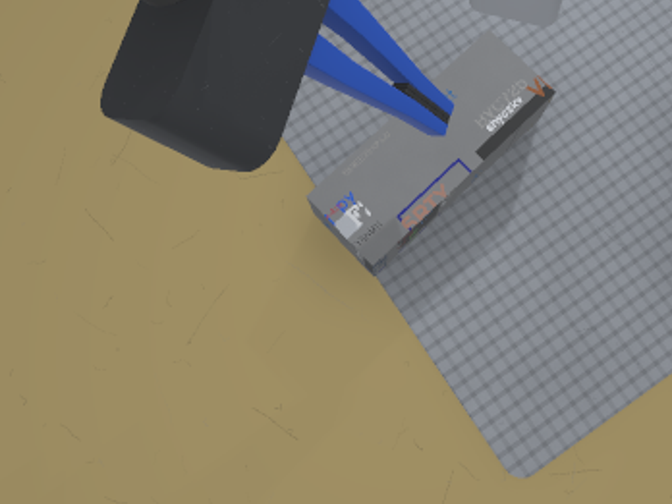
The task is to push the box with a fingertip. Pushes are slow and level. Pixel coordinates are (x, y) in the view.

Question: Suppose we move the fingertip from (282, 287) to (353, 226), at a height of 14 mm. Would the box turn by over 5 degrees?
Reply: No.
